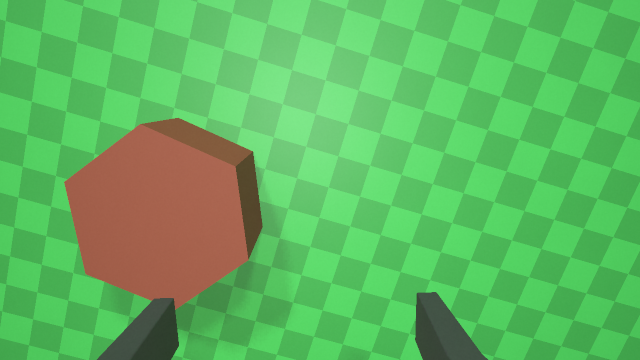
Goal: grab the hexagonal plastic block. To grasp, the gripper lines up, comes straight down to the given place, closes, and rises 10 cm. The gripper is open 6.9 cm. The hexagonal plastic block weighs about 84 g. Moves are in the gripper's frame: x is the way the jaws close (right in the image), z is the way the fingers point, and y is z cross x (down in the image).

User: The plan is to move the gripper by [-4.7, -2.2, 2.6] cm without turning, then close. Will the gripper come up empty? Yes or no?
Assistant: No
